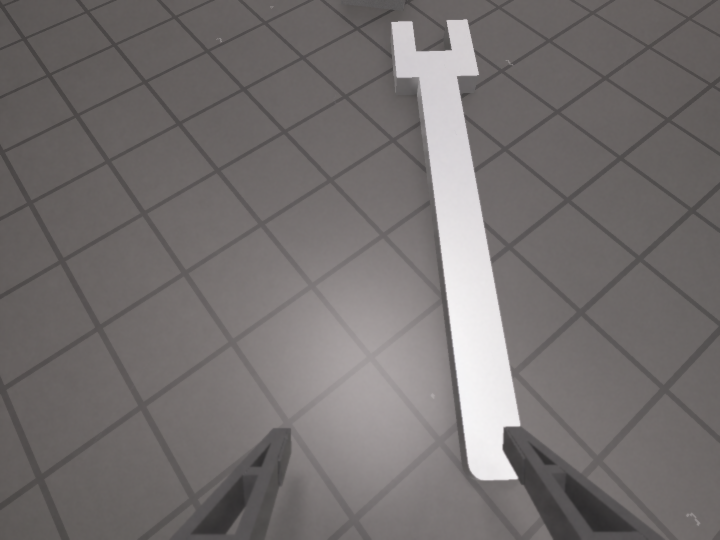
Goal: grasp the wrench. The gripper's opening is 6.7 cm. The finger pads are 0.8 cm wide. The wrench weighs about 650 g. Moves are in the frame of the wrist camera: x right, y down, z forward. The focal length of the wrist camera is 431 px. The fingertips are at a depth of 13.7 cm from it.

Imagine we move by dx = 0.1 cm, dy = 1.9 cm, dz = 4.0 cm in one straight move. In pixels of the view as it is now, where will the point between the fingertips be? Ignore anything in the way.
[389, 447]

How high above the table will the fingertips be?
0.0 cm

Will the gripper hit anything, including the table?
Yes
